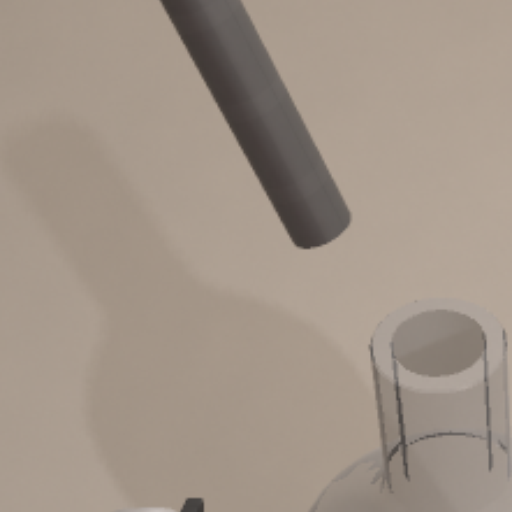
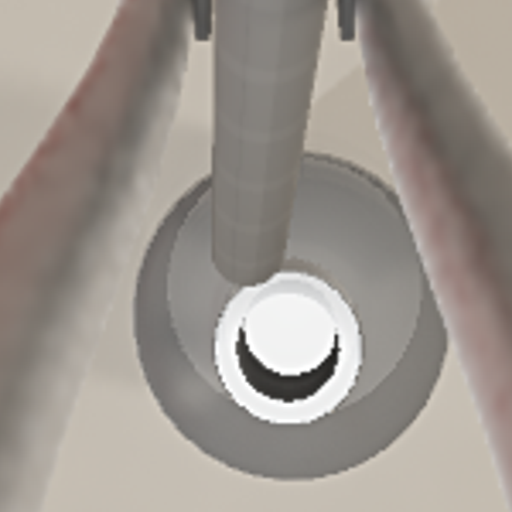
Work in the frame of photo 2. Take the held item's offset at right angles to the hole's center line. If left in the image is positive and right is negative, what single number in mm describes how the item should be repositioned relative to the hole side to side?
-5 mm
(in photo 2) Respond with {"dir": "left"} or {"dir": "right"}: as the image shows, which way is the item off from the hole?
{"dir": "left"}
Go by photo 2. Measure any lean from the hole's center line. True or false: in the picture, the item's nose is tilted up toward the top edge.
False
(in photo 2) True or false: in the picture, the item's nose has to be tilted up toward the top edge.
True
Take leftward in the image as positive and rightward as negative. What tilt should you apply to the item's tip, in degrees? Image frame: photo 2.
-4°
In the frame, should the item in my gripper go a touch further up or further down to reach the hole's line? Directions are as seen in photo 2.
down
